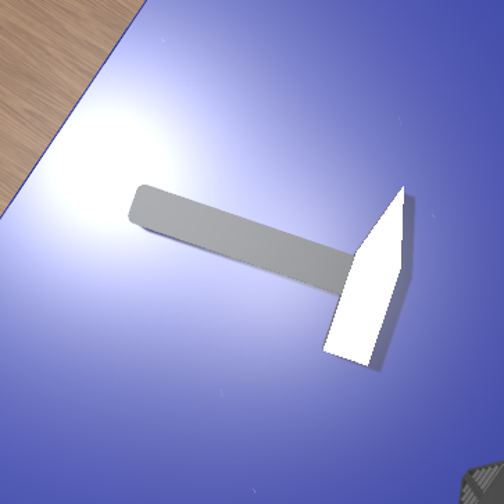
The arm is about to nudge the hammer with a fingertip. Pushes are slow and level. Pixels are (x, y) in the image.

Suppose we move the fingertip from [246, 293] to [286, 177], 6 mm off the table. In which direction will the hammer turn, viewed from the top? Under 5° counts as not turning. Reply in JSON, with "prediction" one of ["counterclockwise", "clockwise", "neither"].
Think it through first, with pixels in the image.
In the image, it goes mostly up.
The center of mass is at [357, 284].
The push's line passes left of the center of mass.
Pushing up, left of the center of mass, turns it clockwise.
Answer: {"prediction": "clockwise"}
